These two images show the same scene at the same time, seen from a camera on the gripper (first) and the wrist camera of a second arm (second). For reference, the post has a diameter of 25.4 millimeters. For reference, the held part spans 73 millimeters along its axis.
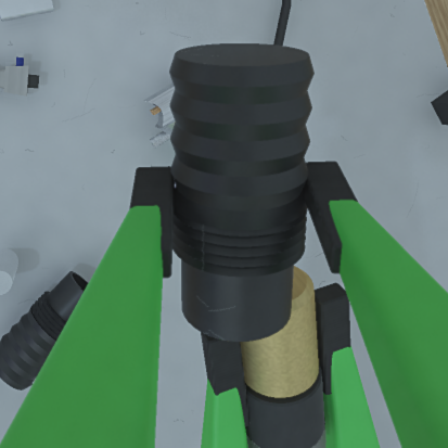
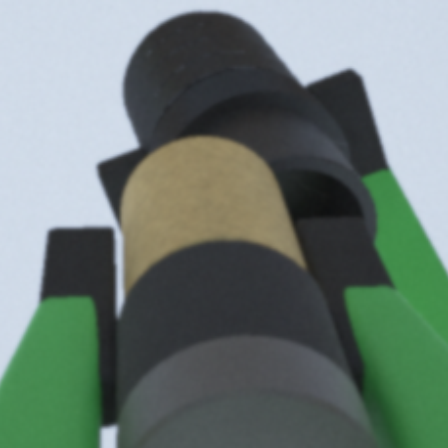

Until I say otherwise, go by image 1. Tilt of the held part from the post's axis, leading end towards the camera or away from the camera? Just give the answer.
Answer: towards

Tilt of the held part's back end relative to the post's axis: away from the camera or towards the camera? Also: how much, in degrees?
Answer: 5 degrees away

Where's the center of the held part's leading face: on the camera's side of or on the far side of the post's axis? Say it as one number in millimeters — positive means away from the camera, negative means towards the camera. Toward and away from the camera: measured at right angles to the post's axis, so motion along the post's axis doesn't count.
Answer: -13.1

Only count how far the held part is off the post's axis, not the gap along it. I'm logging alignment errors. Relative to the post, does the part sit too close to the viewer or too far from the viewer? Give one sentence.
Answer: It sits too close to the viewer.

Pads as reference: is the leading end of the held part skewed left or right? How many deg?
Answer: 2 degrees left

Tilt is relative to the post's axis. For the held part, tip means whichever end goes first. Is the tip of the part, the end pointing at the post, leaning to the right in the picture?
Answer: No

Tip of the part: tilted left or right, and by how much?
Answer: Left by 7°
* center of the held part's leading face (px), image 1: (235, 306)
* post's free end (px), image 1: (271, 281)
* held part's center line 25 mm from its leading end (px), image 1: (237, 227)
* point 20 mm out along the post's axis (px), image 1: (266, 225)
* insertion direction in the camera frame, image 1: [0.13, 0.93, 0.35]
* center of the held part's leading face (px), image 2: (289, 240)
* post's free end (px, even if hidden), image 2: (200, 204)
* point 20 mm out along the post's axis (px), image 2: (191, 153)
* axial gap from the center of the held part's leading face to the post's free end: 2.2 mm
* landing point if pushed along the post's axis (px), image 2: (291, 246)
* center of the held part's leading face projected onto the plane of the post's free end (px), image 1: (236, 313)

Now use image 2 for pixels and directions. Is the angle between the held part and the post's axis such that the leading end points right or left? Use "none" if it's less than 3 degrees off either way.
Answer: right

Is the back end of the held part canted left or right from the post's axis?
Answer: left

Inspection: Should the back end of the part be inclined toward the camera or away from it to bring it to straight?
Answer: The back end should be inclined 4° away from the camera.
